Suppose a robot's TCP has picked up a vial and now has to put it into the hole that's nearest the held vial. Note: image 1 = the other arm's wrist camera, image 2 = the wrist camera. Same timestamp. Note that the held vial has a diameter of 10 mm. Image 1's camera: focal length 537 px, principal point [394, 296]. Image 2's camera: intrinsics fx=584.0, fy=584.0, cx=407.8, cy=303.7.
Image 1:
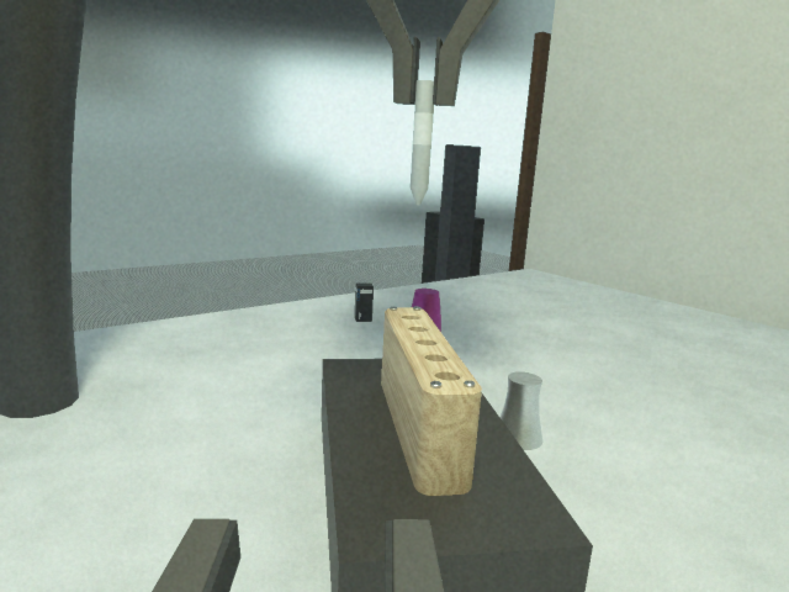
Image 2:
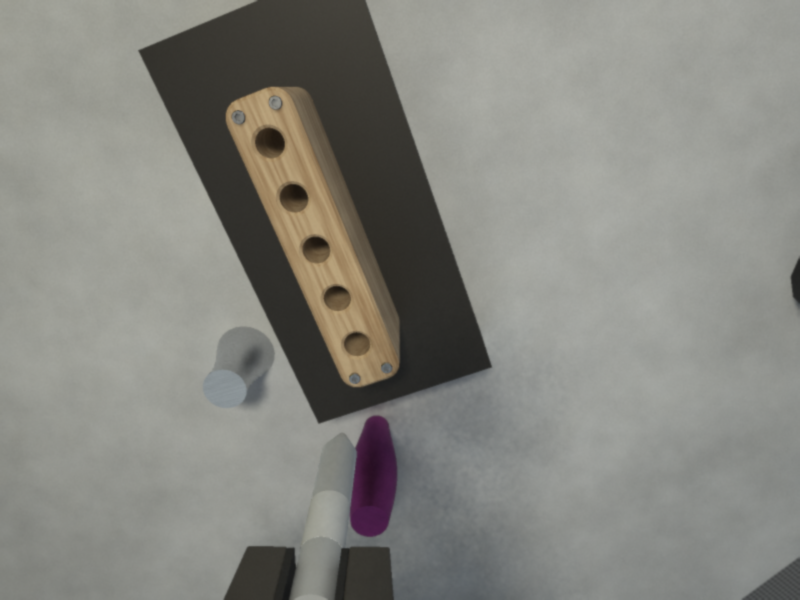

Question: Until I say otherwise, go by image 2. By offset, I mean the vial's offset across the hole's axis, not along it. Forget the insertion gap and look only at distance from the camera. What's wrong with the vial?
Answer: Too far from the camera.
